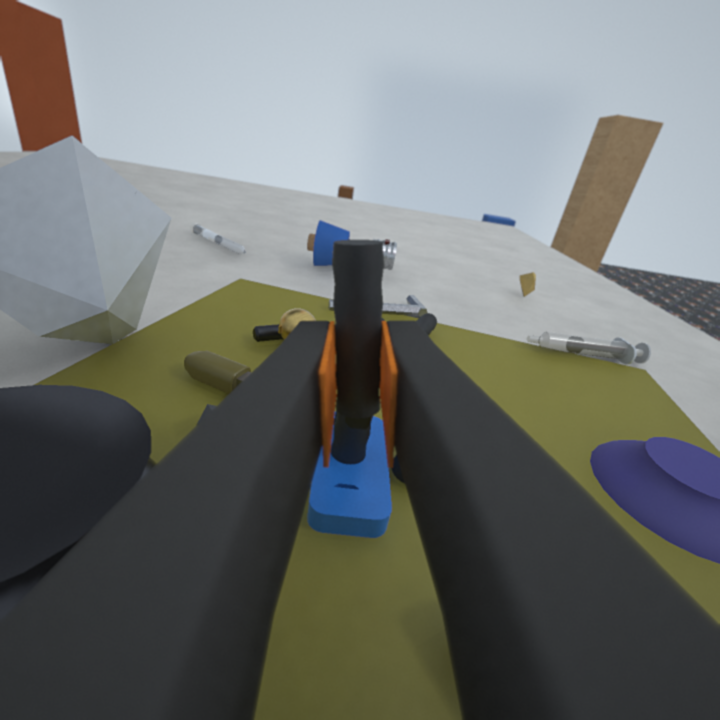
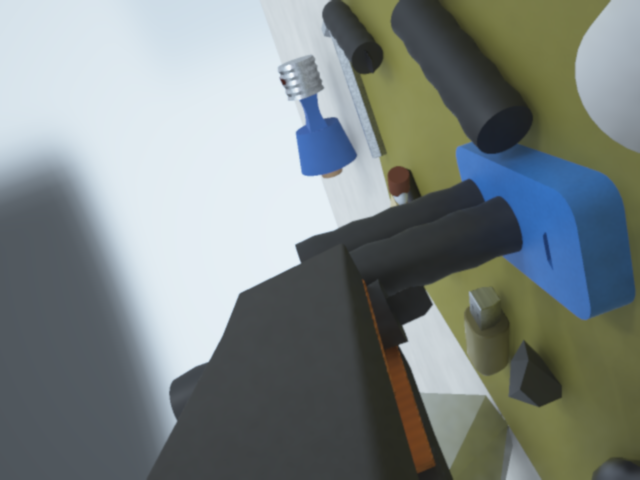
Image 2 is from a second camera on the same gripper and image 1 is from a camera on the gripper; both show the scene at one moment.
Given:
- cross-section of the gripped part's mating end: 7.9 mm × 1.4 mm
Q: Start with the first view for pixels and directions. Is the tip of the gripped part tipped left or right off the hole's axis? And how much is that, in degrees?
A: Right, 9 degrees
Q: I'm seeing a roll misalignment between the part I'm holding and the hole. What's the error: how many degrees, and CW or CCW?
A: 9° CW
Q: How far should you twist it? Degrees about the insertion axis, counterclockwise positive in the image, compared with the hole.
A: +9
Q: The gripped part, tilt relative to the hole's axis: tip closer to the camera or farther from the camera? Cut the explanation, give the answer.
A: Closer
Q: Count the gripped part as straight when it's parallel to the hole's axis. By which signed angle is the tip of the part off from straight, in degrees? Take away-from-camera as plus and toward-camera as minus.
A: -5°
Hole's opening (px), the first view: (346, 486)
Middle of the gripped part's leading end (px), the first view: (358, 428)
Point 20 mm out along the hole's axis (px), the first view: (355, 439)
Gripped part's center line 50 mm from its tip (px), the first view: (358, 258)
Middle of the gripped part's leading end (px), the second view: (428, 294)
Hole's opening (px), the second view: (547, 250)
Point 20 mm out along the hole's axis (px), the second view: (450, 285)
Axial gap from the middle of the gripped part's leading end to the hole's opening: 25 mm
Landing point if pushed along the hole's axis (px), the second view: (547, 249)
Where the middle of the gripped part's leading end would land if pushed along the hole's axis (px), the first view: (347, 486)
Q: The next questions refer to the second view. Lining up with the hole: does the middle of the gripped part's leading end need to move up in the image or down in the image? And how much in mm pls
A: 0 mm
